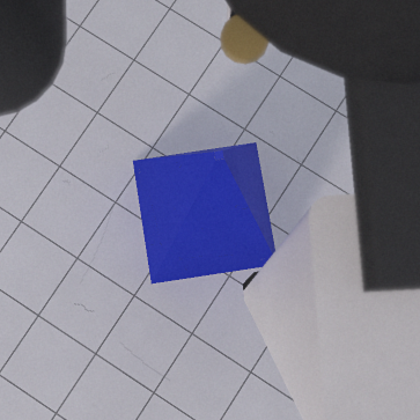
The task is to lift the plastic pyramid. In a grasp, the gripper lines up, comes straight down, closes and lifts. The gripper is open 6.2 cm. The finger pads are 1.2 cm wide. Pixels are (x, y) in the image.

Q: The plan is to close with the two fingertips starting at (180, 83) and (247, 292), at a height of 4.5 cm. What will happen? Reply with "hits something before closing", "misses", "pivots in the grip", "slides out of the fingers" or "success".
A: success
